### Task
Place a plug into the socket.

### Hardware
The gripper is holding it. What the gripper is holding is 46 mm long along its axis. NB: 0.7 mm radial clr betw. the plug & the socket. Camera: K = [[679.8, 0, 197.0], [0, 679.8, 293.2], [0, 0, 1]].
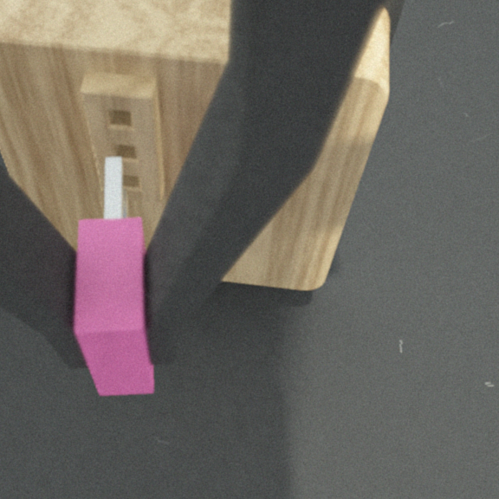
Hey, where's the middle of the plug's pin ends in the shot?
[119, 193]
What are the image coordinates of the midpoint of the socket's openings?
[124, 153]
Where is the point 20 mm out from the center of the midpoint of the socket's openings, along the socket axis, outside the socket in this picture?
[109, 221]
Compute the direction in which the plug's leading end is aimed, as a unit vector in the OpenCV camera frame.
[-0.05, -0.88, 0.46]
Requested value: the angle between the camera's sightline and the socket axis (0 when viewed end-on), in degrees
52.6 degrees
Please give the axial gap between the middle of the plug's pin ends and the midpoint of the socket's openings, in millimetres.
8.7 mm
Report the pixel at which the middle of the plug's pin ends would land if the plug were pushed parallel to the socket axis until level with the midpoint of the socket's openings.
[126, 165]
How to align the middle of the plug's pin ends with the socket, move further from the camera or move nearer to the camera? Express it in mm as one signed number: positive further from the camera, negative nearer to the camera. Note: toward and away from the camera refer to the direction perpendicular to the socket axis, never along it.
-4.5
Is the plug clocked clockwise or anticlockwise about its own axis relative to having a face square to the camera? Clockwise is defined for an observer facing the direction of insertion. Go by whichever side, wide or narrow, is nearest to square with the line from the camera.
Anticlockwise
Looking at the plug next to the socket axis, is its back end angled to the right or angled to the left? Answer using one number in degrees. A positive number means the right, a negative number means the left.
10.1
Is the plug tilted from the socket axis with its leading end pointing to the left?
Yes
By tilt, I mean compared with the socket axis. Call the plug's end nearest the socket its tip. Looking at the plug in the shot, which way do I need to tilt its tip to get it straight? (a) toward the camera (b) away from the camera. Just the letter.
a
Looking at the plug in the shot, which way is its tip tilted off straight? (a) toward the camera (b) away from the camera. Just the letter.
b
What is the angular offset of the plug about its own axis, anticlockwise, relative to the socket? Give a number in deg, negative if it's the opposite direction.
0.0
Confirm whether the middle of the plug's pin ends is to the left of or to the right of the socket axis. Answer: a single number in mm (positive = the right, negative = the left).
1.0
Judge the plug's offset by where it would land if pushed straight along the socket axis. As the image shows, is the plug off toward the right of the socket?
Yes
